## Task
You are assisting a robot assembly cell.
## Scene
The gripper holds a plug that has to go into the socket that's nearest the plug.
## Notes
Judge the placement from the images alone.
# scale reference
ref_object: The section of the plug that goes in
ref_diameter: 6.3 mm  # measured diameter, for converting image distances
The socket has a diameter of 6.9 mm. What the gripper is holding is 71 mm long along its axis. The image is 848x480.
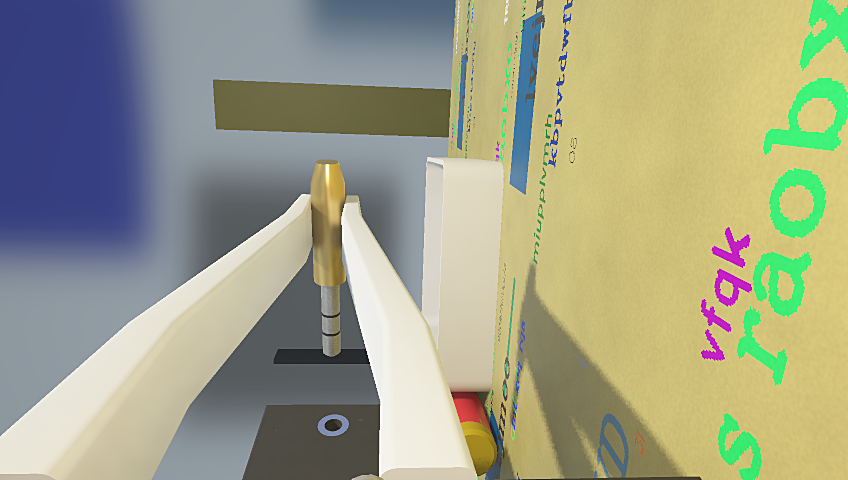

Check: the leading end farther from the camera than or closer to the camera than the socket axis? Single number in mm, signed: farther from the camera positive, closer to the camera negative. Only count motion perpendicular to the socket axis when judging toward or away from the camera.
0.7

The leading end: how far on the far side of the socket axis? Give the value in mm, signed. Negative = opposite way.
0.7

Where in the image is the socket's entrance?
(333, 425)

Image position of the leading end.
(331, 352)

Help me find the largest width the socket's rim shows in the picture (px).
18

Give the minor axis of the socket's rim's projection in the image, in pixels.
12

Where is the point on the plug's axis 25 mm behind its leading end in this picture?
(330, 292)

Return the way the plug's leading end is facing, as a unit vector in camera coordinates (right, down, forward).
[-0.05, 0.93, 0.37]

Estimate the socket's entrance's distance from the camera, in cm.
21.6 cm

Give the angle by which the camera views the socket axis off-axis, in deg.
49

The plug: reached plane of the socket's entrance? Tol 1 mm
no

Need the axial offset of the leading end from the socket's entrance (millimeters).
32.7

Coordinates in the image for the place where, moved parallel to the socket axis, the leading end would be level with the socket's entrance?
(333, 423)

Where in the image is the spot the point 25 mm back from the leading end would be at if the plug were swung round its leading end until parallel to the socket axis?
(330, 292)
